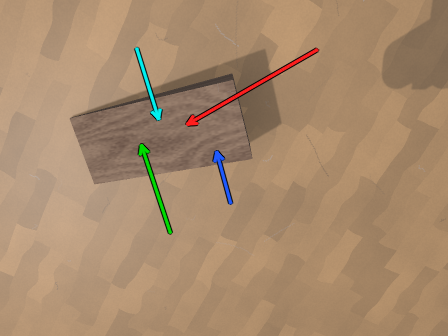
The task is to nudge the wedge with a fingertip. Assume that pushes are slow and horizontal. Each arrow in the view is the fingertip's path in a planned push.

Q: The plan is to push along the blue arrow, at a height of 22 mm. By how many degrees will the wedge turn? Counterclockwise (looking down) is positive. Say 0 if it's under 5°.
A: 13
